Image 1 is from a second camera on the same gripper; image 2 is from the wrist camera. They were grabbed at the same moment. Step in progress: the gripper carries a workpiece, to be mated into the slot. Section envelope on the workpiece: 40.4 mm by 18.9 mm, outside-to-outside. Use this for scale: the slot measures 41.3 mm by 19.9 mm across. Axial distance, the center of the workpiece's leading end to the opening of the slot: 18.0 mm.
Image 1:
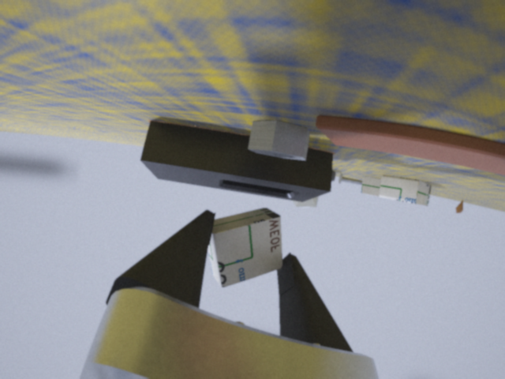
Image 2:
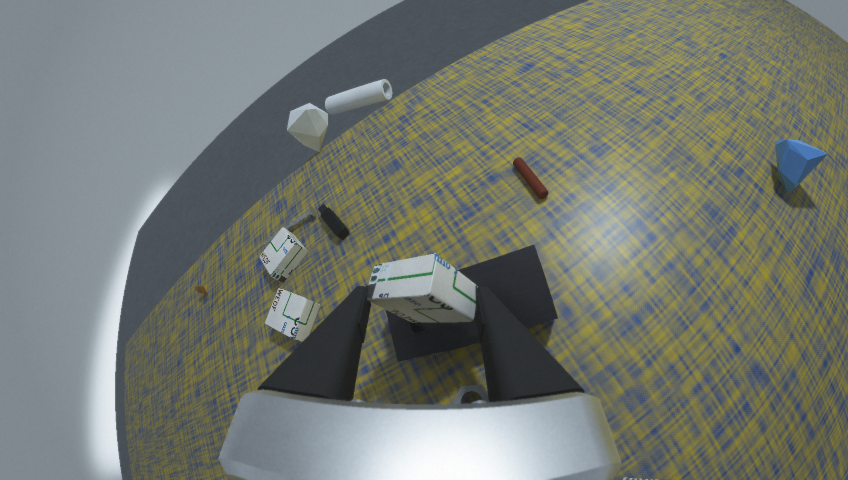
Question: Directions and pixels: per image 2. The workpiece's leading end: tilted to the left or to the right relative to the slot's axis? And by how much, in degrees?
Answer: 21.0° right
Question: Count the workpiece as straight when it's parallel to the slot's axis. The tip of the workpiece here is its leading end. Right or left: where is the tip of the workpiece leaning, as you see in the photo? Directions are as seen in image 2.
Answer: right
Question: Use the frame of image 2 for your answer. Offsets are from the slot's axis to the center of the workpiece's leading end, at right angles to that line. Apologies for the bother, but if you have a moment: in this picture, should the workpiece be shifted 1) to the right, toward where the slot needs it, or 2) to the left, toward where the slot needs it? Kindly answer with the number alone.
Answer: 2
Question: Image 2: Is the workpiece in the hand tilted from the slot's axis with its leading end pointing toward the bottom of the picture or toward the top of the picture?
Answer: Down
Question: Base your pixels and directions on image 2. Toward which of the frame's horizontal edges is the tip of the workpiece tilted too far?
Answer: Toward the bottom edge
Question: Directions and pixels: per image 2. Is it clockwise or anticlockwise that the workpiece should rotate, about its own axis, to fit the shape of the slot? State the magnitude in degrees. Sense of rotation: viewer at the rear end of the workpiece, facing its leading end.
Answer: 17.3° anticlockwise
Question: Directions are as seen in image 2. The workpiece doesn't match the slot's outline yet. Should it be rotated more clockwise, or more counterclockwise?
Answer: It should be rotated more counterclockwise.
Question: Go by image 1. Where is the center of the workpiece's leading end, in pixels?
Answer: (242, 219)
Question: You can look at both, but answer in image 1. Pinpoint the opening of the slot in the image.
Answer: (258, 189)
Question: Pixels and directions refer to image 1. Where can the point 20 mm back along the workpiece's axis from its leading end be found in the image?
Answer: (245, 250)
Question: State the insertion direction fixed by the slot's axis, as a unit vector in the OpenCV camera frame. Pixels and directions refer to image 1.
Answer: [0.13, -0.97, 0.19]
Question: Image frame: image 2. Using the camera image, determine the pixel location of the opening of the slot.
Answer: (439, 308)
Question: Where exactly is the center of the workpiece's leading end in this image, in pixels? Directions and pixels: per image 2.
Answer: (442, 305)
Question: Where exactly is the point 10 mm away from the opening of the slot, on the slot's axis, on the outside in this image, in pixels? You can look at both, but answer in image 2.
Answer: (434, 308)
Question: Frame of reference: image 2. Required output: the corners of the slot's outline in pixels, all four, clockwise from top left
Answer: (403, 301), (469, 281), (478, 315), (411, 333)
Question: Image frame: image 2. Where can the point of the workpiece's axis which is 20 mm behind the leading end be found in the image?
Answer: (418, 290)
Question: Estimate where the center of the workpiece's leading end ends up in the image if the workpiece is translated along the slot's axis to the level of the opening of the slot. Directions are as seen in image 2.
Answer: (451, 306)
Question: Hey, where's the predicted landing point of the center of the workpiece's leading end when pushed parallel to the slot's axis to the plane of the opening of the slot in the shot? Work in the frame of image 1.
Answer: (246, 187)
